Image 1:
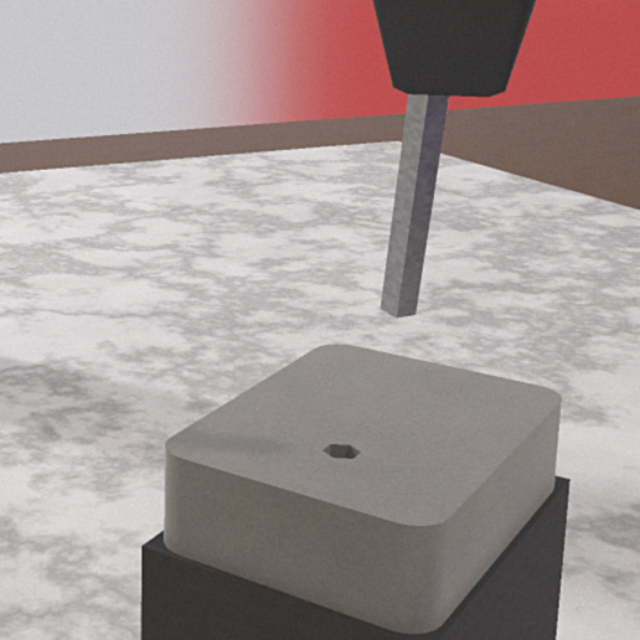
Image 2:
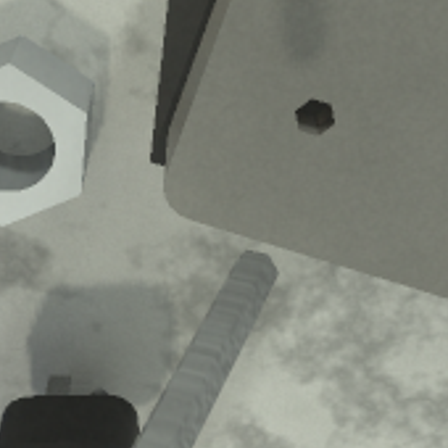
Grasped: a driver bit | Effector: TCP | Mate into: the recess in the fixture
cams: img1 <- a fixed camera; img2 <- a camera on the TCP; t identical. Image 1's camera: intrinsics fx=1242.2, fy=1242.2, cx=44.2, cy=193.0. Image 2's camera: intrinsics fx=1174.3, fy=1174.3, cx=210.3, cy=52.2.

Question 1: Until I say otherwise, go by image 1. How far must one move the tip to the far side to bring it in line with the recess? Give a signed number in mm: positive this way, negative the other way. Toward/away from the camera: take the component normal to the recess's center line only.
9.6
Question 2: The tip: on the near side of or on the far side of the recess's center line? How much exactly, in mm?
9.6 mm to the near side
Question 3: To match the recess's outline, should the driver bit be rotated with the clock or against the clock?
with
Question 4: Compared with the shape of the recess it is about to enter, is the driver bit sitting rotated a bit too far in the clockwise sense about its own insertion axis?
No
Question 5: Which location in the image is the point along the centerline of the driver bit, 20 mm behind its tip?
(415, 191)
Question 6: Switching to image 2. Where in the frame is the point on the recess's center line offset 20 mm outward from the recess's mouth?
(328, 182)
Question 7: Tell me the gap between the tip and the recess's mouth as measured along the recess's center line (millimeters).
27.3
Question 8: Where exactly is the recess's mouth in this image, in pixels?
(315, 117)
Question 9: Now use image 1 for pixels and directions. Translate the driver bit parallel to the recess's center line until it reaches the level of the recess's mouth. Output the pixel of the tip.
(389, 482)
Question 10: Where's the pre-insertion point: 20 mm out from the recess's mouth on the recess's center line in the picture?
(347, 330)
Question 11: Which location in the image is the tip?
(398, 307)
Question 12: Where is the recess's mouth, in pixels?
(341, 451)
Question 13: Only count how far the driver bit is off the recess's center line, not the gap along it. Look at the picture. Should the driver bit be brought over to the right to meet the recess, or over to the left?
left
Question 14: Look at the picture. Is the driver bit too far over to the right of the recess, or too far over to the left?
right
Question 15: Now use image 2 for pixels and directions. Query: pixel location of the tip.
(257, 267)
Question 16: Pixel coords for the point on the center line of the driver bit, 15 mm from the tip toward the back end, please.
(217, 343)
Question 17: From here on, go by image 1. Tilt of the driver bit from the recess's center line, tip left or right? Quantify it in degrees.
3° left
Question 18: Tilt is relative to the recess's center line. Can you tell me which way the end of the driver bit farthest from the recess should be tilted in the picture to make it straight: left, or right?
Left
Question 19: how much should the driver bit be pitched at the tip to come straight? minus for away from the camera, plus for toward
+20°
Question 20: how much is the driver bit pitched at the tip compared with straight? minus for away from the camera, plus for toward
-20°
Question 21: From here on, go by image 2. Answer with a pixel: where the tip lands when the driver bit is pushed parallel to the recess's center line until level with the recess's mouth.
(250, 167)
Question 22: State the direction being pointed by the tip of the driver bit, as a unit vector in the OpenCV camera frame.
[0.33, -0.41, 0.85]
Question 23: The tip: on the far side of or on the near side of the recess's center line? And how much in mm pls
6.6 mm to the far side
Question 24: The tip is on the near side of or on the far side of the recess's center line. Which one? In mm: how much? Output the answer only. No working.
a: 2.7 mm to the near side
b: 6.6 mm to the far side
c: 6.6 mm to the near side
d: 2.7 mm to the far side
b
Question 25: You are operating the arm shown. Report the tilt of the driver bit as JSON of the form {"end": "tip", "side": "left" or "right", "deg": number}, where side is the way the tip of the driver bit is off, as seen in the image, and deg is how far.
{"end": "tip", "side": "right", "deg": 20}
